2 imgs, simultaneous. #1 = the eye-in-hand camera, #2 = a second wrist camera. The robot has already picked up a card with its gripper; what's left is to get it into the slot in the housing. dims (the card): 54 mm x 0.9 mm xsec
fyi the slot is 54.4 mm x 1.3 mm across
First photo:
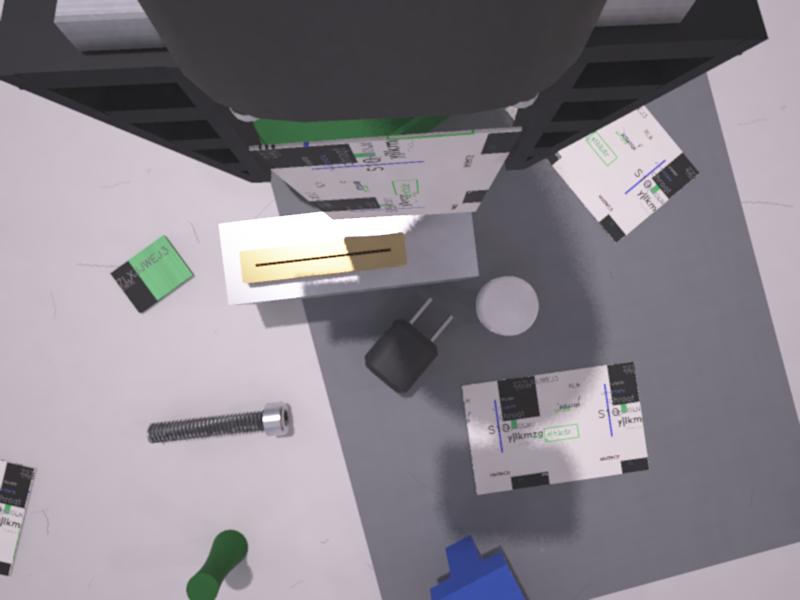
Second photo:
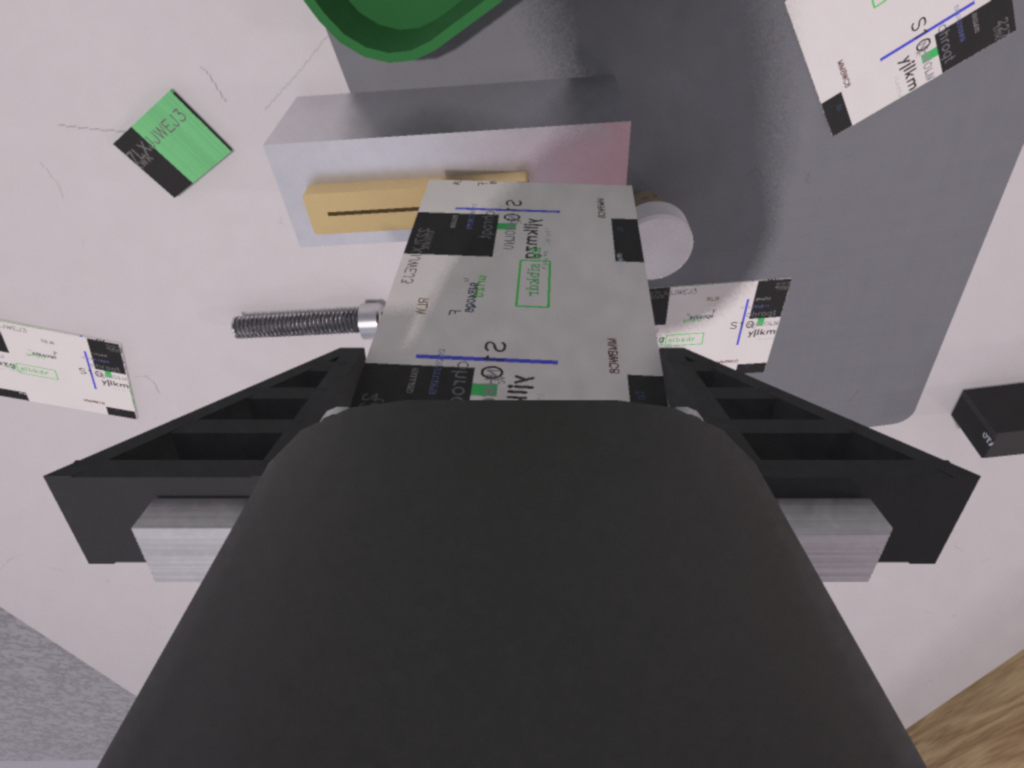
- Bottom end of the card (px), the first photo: (403, 214)
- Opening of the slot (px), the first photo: (323, 257)
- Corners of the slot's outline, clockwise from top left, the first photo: (257, 263), (388, 248), (388, 251), (258, 266)
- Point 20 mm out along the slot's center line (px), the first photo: (314, 252)
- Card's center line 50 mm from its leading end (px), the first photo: (394, 182)
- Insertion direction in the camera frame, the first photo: [-0.01, 0.00, 1.00]
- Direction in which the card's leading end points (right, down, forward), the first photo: [0.06, 0.00, 1.00]
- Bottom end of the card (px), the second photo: (529, 183)
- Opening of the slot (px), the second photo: (417, 208)
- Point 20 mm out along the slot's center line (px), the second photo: (409, 245)
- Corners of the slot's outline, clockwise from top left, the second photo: (330, 212), (505, 201), (506, 205), (331, 216)
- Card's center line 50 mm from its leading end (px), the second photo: (519, 296)
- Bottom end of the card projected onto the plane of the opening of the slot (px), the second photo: (529, 165)
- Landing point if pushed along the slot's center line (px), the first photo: (402, 219)

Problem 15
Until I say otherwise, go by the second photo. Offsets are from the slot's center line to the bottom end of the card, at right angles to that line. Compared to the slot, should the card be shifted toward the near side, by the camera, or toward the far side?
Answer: Toward the far side, 17.9 mm.

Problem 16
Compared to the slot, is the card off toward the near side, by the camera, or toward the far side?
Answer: Toward the near side, 17.9 mm.

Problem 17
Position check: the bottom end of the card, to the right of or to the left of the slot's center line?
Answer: Right

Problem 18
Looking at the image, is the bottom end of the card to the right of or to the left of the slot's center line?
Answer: Right

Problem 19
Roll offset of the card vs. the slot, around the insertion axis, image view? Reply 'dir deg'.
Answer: cw 4

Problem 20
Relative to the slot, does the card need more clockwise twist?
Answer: No.

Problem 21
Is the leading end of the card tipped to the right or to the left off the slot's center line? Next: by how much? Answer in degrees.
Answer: Right, 4 degrees

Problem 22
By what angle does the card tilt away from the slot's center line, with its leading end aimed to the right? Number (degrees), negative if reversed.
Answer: 4

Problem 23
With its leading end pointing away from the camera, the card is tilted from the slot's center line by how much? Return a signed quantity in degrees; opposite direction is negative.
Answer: -1

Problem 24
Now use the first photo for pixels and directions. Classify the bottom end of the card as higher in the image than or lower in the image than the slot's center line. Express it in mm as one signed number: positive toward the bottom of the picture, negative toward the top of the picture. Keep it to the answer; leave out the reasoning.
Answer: -15.1
